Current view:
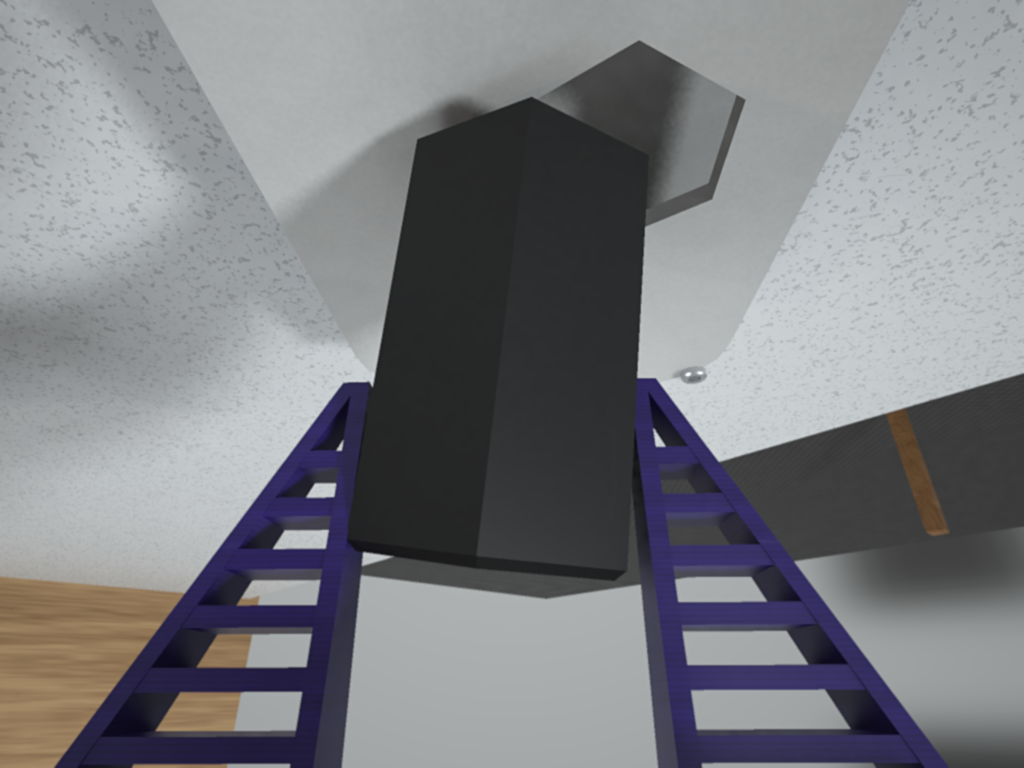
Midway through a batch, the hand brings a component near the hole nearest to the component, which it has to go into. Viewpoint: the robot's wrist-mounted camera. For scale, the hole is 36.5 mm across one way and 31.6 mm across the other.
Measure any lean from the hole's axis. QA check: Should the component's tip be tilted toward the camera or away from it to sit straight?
The tip should be tilted 11° away from the camera.
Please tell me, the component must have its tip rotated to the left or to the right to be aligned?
To the left.
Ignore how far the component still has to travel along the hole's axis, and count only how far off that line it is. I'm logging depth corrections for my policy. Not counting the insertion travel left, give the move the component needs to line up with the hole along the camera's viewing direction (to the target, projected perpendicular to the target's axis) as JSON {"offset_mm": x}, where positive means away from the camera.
{"offset_mm": 2.4}
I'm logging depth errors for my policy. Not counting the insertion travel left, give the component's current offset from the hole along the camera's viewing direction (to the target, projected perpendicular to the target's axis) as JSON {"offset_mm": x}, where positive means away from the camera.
{"offset_mm": -2.4}
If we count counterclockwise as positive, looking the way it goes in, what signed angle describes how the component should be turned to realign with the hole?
2°
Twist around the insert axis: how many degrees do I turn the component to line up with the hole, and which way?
2°, counterclockwise
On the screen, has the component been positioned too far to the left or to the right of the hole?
It has been positioned too far to the left.
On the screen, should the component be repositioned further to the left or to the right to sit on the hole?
It should be repositioned further to the right.
